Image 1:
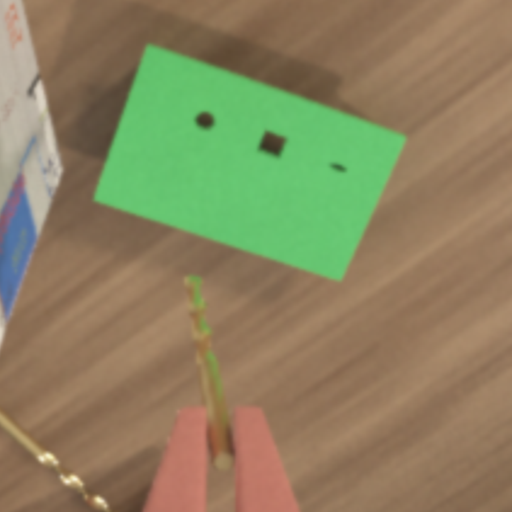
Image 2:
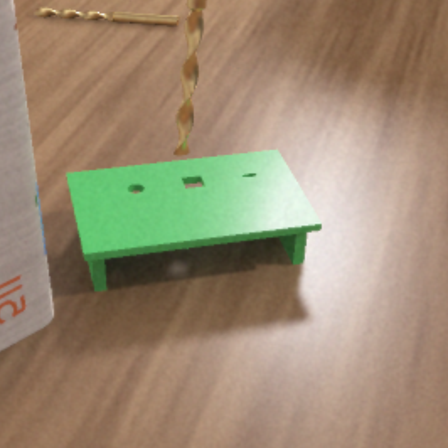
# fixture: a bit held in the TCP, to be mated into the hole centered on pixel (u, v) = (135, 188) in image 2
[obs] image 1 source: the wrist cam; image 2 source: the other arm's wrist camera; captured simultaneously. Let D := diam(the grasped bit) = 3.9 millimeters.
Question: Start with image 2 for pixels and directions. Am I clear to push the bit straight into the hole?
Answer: No. Tilt the bit's rear end 5° left and 2° to the near side, pivoting on its leading end. Move the bit 11.0 mm left and 22.9 mm to the far side. Then slide it straight in.
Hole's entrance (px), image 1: (204, 121)
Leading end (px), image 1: (193, 279)
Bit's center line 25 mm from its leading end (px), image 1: (204, 346)
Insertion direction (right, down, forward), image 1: [0.00, -0.41, 0.91]
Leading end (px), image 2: (181, 153)
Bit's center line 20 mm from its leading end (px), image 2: (190, 66)
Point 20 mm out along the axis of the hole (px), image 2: (133, 118)
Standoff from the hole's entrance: 23.3 mm
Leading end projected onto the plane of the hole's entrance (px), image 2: (181, 239)
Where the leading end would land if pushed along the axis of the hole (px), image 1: (195, 230)
